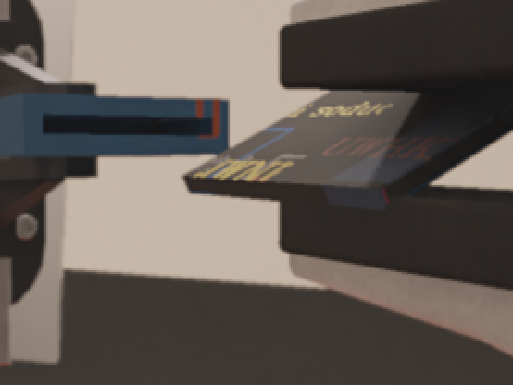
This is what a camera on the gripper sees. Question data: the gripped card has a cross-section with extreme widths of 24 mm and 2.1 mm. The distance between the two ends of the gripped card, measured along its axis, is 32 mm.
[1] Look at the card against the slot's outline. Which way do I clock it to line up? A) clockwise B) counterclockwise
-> A
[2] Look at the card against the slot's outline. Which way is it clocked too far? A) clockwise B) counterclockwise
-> B
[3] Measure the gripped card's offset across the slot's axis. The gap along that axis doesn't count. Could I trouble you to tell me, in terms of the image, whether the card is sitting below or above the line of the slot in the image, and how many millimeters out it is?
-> Below, 2.3 mm
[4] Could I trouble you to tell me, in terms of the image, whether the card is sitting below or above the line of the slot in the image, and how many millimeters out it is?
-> Below, 2.3 mm
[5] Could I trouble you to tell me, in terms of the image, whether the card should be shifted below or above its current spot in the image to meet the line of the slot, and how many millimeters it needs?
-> Above, 2.3 mm
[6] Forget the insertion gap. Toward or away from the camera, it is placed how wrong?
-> Too far away from the camera
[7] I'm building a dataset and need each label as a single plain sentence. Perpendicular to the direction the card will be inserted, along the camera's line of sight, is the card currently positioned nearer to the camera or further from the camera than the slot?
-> It is positioned further from the camera.
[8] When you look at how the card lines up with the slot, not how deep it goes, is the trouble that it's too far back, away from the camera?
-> Yes
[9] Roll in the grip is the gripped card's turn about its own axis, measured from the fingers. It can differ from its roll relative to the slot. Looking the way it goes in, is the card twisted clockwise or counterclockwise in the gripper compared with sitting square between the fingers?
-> It's twisted counterclockwise in the gripper.
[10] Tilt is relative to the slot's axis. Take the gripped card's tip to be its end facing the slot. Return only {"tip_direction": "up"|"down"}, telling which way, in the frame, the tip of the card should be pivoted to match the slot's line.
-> {"tip_direction": "down"}
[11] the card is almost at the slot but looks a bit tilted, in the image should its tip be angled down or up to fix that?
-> its tip should be angled down.
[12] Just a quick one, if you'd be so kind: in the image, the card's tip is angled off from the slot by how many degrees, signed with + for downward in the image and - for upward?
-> -2°
